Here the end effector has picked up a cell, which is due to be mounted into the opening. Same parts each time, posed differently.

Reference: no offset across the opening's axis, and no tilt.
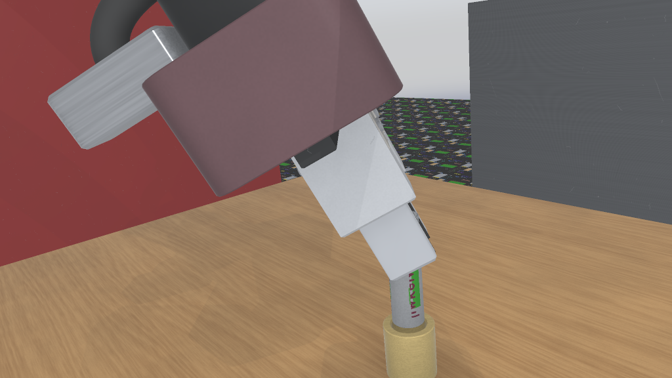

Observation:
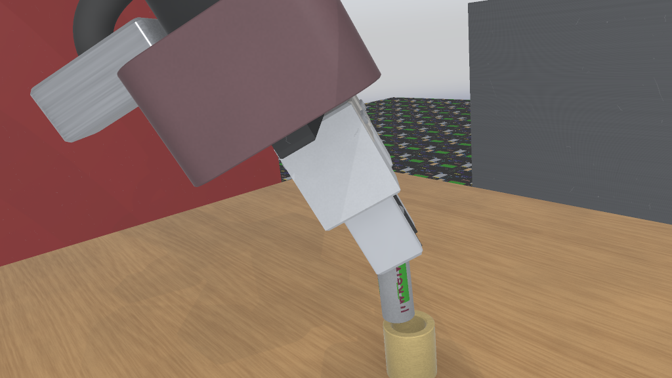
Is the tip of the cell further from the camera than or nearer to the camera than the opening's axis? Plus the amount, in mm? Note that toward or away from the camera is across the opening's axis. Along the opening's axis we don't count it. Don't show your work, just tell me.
Nearer, 0.9 mm

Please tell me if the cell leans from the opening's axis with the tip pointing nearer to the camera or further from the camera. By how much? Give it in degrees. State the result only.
0°

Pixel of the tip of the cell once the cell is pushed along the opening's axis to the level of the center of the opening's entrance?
(399, 324)

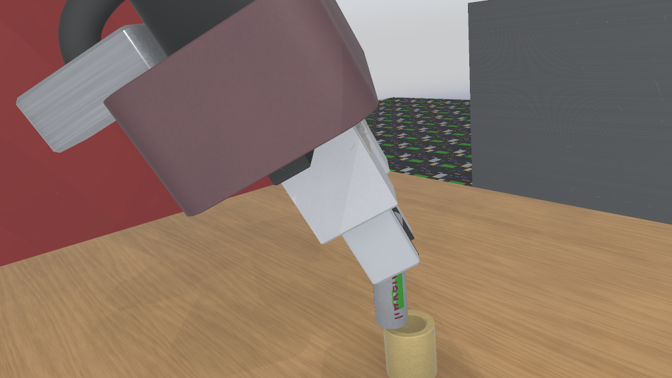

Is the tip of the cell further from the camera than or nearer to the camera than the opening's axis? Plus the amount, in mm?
Nearer, 1.7 mm

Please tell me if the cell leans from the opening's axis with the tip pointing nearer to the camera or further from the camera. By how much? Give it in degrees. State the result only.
Further, 3°

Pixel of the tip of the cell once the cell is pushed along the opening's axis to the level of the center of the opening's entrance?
(392, 325)

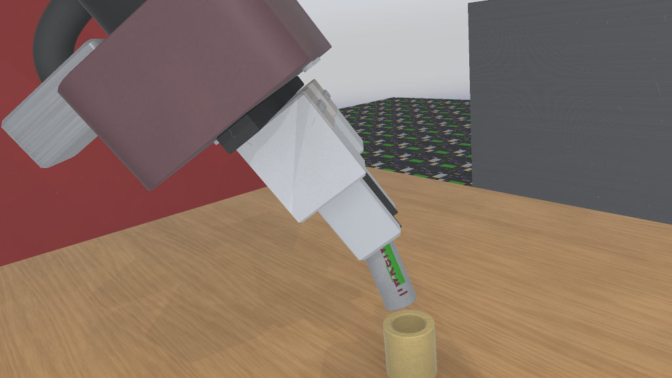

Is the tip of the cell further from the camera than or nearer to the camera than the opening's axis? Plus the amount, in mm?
Nearer, 5.5 mm

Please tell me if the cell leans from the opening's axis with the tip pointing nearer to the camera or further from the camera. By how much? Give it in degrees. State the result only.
Nearer, 11°

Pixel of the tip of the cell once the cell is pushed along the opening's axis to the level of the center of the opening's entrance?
(403, 329)

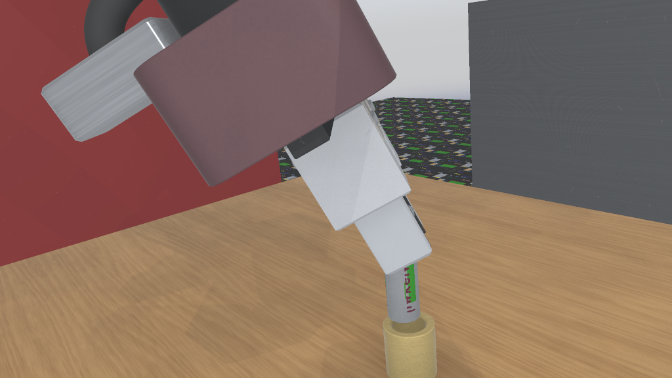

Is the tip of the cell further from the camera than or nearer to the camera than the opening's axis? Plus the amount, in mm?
Nearer, 0.2 mm

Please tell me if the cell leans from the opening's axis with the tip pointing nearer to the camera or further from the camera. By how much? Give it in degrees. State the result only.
0°

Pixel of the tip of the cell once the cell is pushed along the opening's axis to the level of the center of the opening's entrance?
(404, 323)

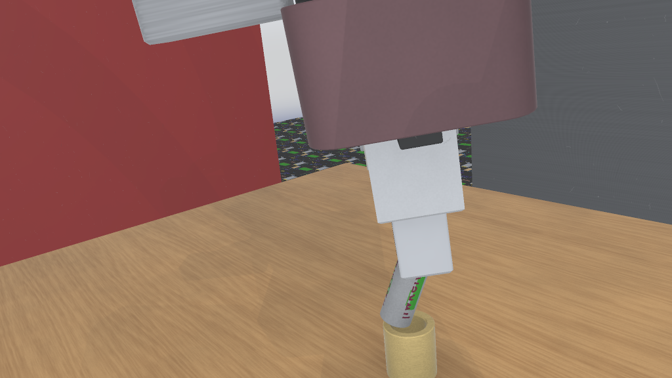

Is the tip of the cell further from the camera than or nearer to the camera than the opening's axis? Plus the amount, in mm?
Further, 0.1 mm

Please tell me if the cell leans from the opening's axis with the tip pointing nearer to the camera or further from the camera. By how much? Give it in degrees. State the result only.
Further, 1°

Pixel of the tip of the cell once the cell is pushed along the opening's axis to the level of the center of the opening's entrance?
(395, 323)
